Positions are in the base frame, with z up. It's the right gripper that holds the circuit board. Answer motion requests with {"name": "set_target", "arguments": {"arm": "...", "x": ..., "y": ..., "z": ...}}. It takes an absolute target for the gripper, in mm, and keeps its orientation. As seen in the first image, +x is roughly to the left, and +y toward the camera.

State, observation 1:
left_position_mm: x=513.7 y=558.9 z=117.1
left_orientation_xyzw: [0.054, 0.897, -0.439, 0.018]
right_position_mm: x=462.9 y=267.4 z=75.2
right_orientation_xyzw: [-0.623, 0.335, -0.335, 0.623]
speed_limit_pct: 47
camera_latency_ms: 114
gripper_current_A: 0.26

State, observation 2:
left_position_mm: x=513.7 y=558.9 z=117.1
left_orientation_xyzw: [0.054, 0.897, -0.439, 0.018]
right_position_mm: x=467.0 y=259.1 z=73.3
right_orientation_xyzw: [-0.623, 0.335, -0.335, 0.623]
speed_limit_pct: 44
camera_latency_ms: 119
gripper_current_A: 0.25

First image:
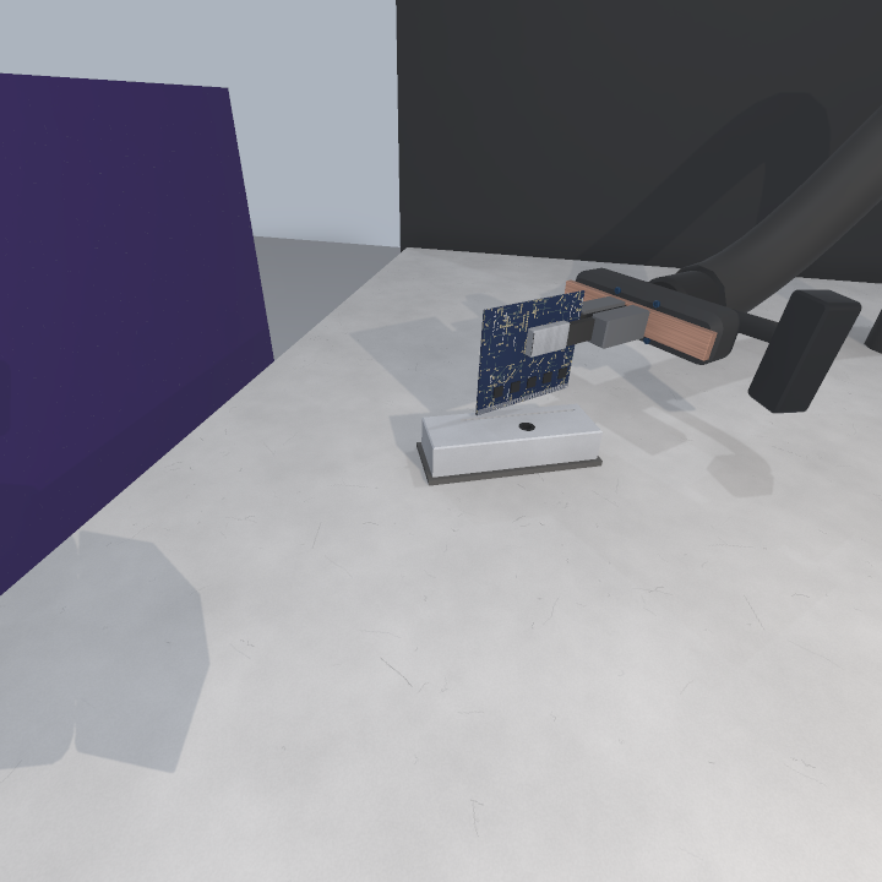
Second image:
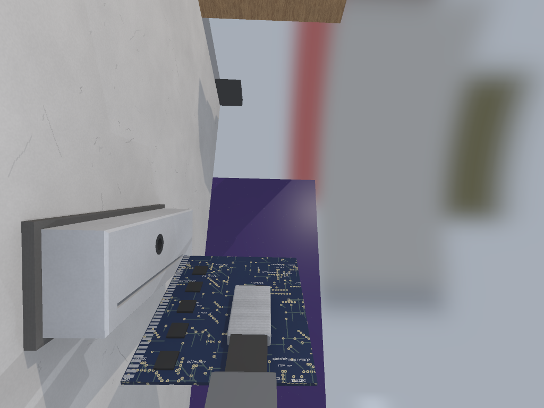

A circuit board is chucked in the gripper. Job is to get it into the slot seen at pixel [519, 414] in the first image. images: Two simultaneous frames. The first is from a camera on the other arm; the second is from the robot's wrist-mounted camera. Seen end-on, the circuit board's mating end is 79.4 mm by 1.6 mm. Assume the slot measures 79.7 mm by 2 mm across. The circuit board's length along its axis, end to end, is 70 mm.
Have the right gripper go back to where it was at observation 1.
{"name": "set_target", "arguments": {"arm": "right", "x": 462.9, "y": 267.4, "z": 75.2}}
